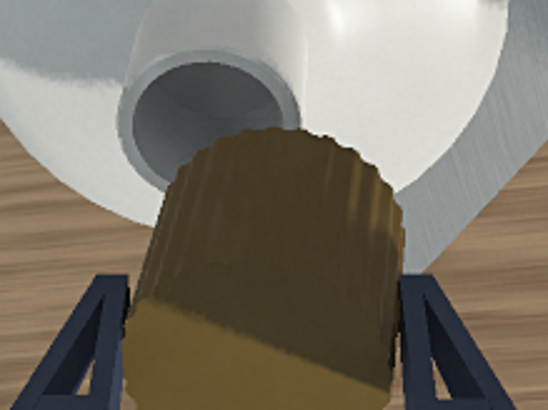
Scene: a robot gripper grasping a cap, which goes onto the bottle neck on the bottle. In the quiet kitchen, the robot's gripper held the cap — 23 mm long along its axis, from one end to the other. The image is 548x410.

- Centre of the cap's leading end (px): [280, 232]
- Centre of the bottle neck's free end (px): [207, 129]
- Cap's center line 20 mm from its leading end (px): [257, 349]
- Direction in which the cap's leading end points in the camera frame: [0.21, -0.62, 0.76]
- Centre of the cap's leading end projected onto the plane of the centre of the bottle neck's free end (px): [285, 180]

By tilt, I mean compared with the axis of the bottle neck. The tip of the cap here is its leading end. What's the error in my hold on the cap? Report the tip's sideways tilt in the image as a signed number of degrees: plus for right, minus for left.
4°

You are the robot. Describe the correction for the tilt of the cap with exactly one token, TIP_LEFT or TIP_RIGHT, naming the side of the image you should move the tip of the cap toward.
TIP_LEFT

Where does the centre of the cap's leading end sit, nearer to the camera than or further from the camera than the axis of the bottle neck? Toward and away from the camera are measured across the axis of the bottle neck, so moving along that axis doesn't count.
Further

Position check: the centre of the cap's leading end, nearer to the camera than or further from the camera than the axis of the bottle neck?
Further
